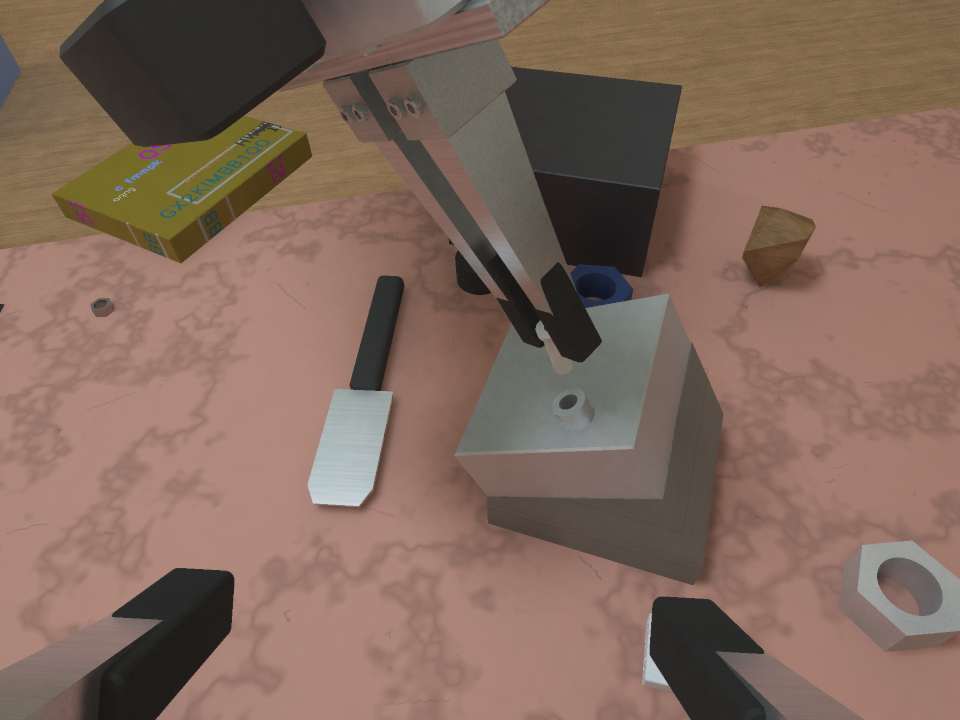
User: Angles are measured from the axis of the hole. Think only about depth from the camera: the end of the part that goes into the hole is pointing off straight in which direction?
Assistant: Away from the camera
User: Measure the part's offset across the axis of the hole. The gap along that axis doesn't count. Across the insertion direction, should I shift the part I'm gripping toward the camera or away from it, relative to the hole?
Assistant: I should shift it toward the camera.
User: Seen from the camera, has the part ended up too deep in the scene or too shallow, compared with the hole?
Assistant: Too deep
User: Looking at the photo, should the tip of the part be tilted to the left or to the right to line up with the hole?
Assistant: To the right.
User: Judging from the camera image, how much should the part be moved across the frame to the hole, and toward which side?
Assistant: 4.7 mm toward the left
